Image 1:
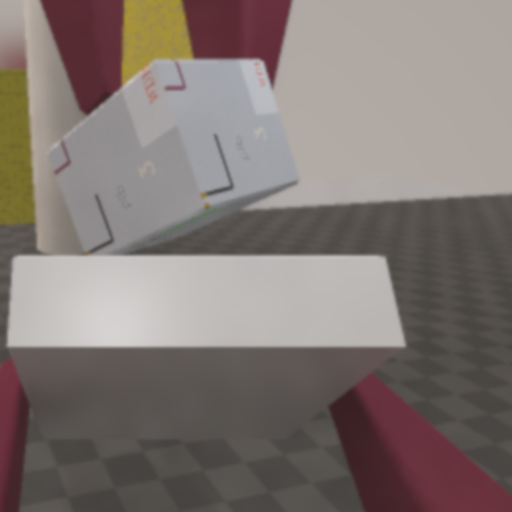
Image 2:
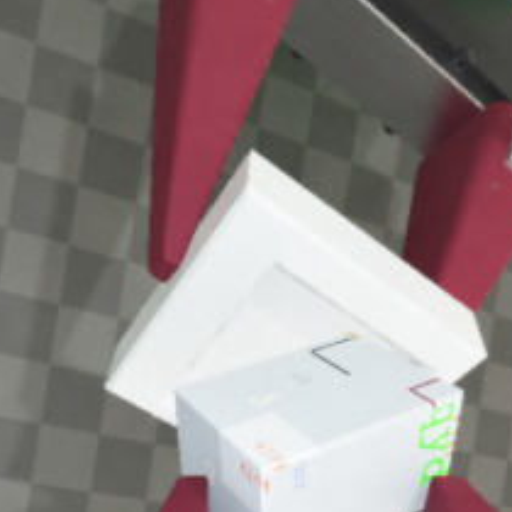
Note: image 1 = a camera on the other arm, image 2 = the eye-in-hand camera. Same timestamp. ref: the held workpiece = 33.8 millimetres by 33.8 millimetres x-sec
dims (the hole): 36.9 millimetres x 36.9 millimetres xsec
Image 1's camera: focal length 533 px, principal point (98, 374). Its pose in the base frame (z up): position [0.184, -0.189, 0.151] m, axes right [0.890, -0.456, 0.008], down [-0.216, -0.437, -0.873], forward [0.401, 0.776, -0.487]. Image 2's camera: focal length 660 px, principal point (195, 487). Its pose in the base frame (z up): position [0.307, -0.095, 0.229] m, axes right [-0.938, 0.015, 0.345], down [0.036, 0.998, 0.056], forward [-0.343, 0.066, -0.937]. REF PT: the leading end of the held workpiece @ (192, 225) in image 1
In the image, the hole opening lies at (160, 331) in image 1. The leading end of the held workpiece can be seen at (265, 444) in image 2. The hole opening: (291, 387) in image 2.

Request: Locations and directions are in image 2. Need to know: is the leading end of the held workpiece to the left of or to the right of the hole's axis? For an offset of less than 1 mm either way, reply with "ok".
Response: Left
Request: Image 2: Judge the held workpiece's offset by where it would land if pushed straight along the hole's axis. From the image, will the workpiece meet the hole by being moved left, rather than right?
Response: No
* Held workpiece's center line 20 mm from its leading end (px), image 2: (335, 503)
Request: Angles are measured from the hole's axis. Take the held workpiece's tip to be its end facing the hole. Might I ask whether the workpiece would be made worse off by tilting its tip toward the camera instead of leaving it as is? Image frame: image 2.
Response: No
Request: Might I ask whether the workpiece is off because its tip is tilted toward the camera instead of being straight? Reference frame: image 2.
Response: No
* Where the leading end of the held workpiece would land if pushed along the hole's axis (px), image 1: (200, 326)
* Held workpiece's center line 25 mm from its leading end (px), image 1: (152, 111)
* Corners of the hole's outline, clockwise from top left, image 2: (275, 273), (423, 372), (303, 473), (170, 400)
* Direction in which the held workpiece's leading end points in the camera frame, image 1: [0.36, 0.93, 0.13]
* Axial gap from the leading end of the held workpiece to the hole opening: 24.2 mm
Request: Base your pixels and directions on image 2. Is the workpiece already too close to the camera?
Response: Yes
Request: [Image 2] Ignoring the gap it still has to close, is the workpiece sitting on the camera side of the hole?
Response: Yes
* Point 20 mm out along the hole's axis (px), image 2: (291, 454)
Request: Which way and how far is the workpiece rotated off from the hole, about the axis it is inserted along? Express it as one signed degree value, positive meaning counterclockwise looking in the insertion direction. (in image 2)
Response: +34.8°
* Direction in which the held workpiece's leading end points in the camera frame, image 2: [-0.47, -0.51, 0.73]
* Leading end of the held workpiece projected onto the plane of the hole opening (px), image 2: (268, 361)
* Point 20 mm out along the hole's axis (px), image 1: (156, 248)
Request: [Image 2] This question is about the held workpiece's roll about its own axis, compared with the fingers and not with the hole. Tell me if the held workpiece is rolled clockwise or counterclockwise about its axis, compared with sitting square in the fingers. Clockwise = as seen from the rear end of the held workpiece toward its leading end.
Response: Counterclockwise
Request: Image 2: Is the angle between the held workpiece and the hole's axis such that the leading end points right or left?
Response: Left
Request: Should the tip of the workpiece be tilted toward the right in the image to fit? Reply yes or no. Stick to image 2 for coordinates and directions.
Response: yes
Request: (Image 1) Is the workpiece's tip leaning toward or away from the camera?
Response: It's leaning away from the camera.
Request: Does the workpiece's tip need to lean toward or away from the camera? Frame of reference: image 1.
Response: It needs to lean toward the camera.
